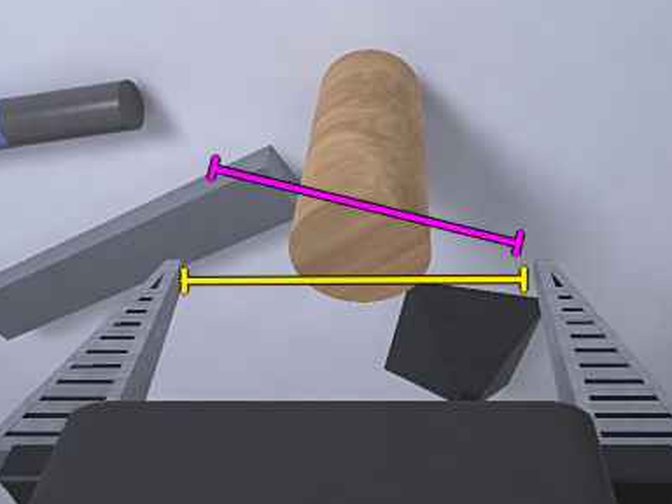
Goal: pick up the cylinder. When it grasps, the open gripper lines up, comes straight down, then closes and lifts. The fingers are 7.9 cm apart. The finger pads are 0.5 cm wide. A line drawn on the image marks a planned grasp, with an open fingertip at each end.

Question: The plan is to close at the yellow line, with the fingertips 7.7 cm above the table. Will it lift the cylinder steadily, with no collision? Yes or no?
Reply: No
